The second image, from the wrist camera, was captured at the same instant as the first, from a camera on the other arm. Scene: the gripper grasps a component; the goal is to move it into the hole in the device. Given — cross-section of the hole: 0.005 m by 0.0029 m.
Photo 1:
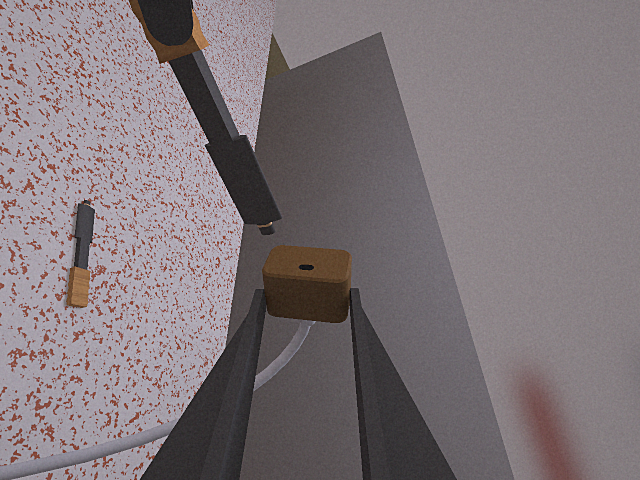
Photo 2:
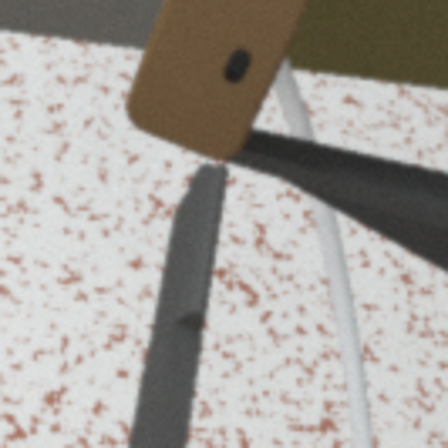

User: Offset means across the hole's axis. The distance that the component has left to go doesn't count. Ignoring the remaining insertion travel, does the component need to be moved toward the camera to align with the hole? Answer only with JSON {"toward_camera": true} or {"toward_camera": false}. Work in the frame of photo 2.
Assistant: {"toward_camera": true}
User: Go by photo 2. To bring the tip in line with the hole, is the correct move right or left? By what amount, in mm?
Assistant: 2 mm right
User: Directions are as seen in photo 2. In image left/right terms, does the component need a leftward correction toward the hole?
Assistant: No
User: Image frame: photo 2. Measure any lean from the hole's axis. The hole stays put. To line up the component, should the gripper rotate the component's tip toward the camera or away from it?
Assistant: Rotate the tip 17° away from the camera.
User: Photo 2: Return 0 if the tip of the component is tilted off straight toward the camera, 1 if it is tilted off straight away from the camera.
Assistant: 0
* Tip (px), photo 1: [268, 232]
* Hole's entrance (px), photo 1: [306, 267]
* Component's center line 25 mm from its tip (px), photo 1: [234, 159]
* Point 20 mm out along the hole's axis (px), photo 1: [303, 213]
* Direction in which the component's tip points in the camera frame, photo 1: [0.30, 0.78, 0.55]
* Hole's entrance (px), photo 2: [237, 66]
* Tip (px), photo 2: [203, 175]
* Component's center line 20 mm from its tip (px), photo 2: [185, 281]
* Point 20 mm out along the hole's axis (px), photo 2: [229, 119]
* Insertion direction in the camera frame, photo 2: [0.11, -0.52, 0.85]
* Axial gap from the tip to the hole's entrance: 13 mm
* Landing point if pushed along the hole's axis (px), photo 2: [210, 139]
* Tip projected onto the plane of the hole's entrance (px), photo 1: [272, 265]
